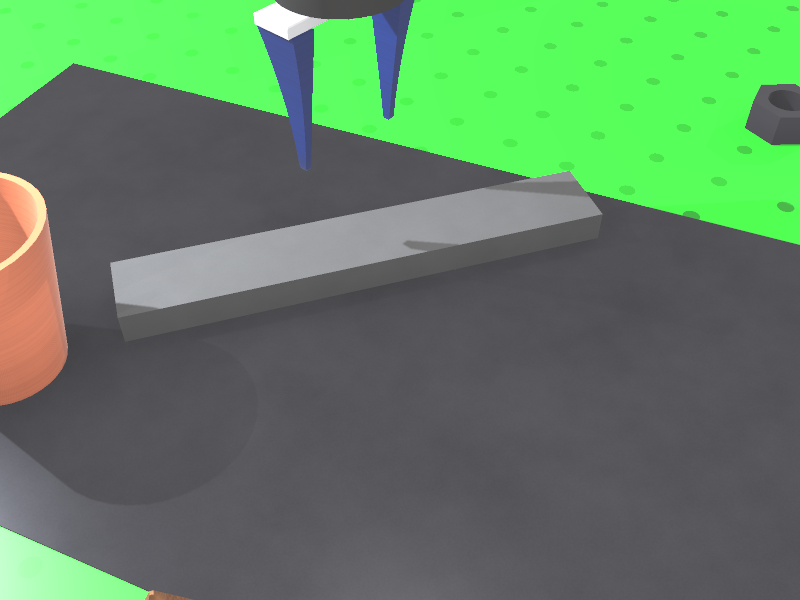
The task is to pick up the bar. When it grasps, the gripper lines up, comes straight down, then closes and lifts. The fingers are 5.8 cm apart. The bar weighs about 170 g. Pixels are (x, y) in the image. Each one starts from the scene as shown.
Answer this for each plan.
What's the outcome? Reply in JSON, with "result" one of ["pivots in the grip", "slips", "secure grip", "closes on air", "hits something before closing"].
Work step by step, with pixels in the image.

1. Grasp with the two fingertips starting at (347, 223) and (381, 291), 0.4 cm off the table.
Way in: clear.
The fingers overlap it by 1.3 cm from their tips.
Width at the pads: 4.1 cm
Once gripped, the pads press on it head-on.
Weight: about 170 g
Center of mass: (364, 249), 0.2 cm horizontally from the middle of where it's gripped
The pads can hold that.
Answer: {"result": "secure grip"}

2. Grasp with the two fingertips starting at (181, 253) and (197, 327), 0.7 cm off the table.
Way in: clear.
The fingers overlap it by 1.0 cm from their tips.
Width at the pads: 4.1 cm
Once gripped, the pads press on it head-on.
Weight: about 170 g
Center of mass: (364, 249), 9.5 cm horizontally from the middle of where it's gripped
The pads can hold that.
Answer: {"result": "secure grip"}

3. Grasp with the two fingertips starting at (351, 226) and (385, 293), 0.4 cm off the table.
Way in: clear.
The fingers overlap it by 1.3 cm from their tips.
Width at the pads: 4.1 cm
Once gripped, the pads press on it head-on.
Weight: about 170 g
Center of mass: (364, 249), 0.2 cm horizontally from the middle of where it's gripped
The pads can hold that.
Answer: {"result": "secure grip"}

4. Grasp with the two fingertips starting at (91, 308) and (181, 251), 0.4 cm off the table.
Way in: a finger hits the cup at (38, 190).
Answer: {"result": "hits something before closing"}

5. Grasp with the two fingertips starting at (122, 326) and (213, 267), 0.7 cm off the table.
Way in: a finger hits the bar at (208, 252).
Answer: {"result": "hits something before closing"}
